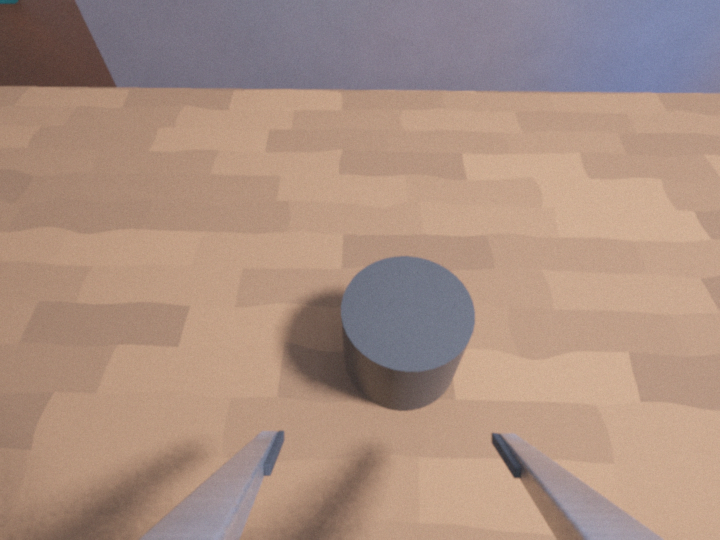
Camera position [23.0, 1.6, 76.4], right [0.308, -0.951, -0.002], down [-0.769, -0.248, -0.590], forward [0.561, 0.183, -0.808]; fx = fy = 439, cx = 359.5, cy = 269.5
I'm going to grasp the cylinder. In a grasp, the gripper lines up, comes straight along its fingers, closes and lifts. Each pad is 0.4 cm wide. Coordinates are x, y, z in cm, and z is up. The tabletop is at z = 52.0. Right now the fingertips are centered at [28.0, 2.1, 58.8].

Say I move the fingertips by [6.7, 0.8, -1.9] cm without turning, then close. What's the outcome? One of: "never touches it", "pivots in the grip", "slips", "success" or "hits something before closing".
success

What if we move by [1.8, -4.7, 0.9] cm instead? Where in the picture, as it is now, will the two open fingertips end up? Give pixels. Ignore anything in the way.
[416, 422] and [630, 424]

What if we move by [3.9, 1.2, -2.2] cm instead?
[301, 360] and [466, 361]
